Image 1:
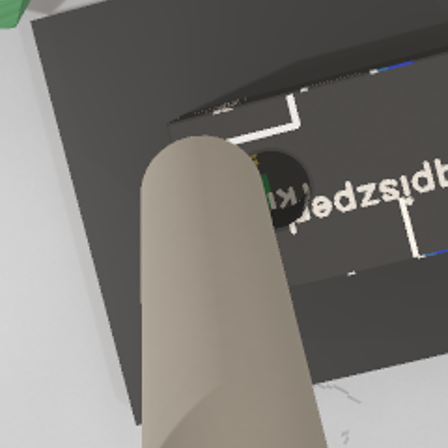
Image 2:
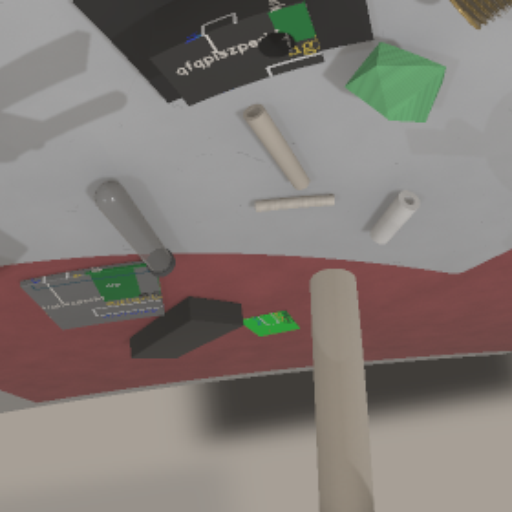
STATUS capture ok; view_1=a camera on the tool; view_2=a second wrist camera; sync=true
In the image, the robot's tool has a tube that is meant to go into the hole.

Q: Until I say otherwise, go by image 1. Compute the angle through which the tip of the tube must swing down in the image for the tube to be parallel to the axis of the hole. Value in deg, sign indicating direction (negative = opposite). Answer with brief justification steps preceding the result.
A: Tip at (202, 194)
30 mm back along its center line: (222, 360)
If it were straight, that would be at (162, 245)
The difference has a component of 115.9 px down in the image
At about 17.11 px/mm, that's 115.9 / 17.11 = 6.8 mm
Its rear end leans asin(6.8 / 30) = 13° that way, so its tip points up in the image
=> 13
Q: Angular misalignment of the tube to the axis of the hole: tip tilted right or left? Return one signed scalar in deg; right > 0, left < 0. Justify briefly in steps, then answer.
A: Tip at (202, 194)
30 mm back along its center line: (222, 360)
If it were straight, that would be at (162, 245)
The difference has a component of 58.5 px right
At about 17.19 px/mm, that's 58.5 / 17.19 = 3.4 mm
Its rear end leans asin(3.4 / 30) = 7° that way, so its tip points left
=> -7
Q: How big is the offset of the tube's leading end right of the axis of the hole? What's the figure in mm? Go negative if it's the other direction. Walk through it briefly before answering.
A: Tip at (202, 194), hole at (271, 190)
Gap along the axis ≈ 71.3 mm
Pushed straight in, it lands at (245, 137)
Its miss has a component of 25.8 px left
Scale that way ≈ 8.13 px/mm
Offset = 25.8 / 8.13 = 3.2 mm
=> -3.2
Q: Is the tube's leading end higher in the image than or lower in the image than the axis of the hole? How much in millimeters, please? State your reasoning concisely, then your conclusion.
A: Tip at (202, 194), hole at (271, 190)
Gap along the axis ≈ 71.3 mm
Pushed straight in, it lands at (245, 137)
Its miss has a component of 52.8 px up in the image
Scale that way ≈ 8.09 px/mm
Offset = 52.8 / 8.09 = 6.5 mm
=> 6.5 mm higher
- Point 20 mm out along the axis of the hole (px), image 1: (265, 207)
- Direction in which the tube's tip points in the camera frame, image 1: [0.00, -0.27, 0.96]
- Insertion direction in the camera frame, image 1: [0.12, -0.04, 0.99]
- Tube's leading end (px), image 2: (332, 281)
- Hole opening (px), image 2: (277, 46)
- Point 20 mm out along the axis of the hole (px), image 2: (285, 89)
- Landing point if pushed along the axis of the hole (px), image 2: (289, 61)
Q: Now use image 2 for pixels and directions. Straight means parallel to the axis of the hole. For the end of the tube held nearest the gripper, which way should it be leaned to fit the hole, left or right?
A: right
